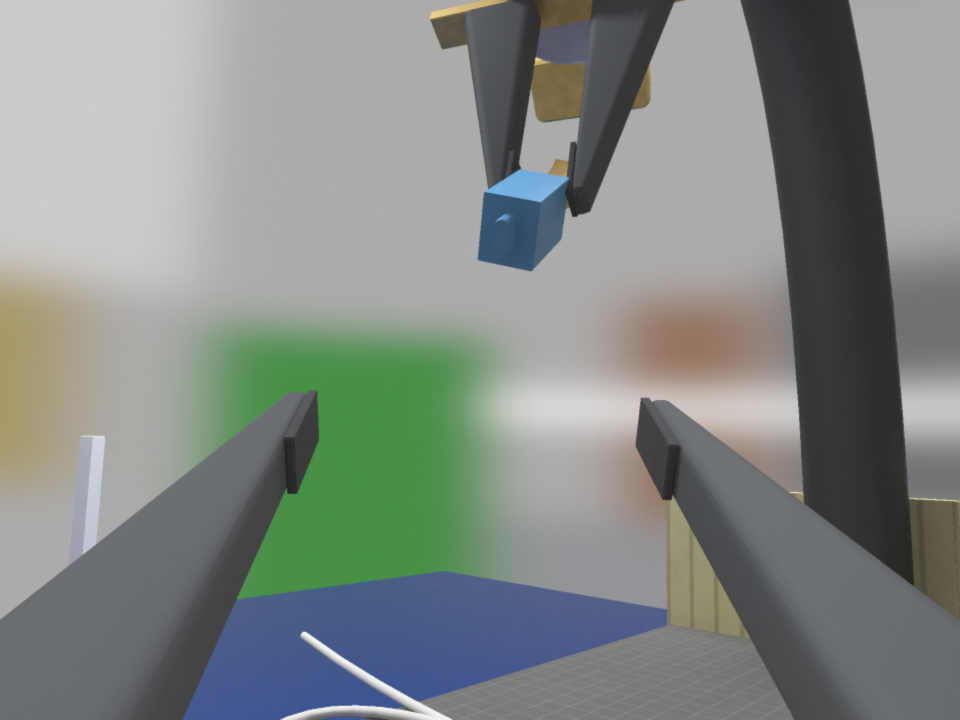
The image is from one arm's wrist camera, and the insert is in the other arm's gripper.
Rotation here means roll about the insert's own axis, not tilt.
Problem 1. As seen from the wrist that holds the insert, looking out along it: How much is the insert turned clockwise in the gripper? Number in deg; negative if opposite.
-16
